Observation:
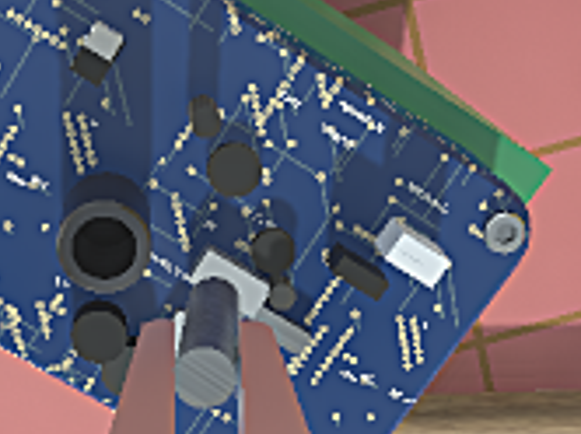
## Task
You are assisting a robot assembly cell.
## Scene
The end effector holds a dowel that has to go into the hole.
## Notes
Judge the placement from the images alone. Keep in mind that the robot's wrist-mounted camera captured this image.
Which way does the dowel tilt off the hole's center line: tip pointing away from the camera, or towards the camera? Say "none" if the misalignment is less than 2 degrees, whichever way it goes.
Away
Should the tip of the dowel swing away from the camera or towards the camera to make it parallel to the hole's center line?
Towards
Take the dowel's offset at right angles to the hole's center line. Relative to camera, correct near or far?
Near
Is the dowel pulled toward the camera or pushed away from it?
pushed
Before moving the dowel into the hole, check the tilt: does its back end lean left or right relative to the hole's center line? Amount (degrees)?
Left, 5 degrees
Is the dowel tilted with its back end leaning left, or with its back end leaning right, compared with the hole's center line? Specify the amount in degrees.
Left, 5 degrees
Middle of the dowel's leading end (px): (214, 302)
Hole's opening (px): (104, 248)
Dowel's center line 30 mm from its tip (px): (204, 374)
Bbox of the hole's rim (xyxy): [71, 216, 137, 279]
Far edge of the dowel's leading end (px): (215, 327)
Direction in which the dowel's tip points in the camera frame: [0.05, -0.28, 0.96]
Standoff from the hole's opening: 2.3 mm
